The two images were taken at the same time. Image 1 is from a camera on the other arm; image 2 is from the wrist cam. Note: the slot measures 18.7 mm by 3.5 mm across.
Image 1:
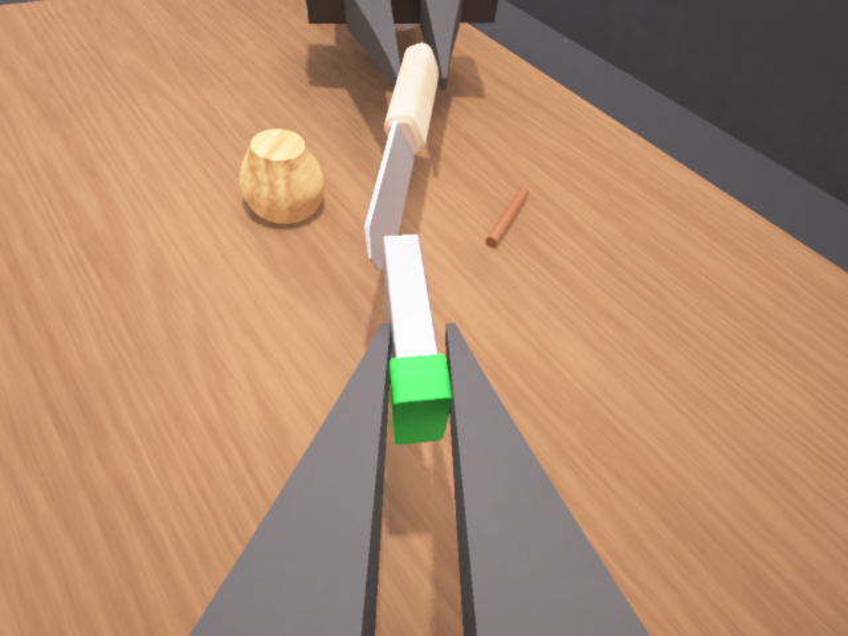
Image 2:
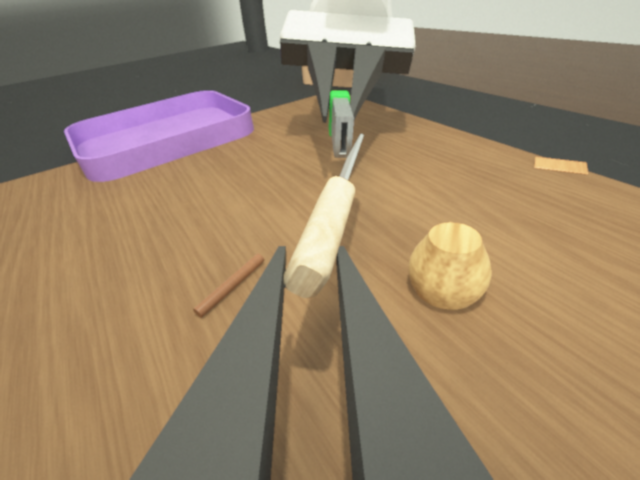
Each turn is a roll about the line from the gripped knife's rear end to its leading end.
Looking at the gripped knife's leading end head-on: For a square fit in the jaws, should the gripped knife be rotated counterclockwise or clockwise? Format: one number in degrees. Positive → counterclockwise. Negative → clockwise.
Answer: -24
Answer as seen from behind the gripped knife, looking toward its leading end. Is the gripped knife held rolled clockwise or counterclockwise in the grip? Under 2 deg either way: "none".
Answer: clockwise
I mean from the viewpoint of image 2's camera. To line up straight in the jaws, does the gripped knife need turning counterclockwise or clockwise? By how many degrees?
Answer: 24 deg counterclockwise
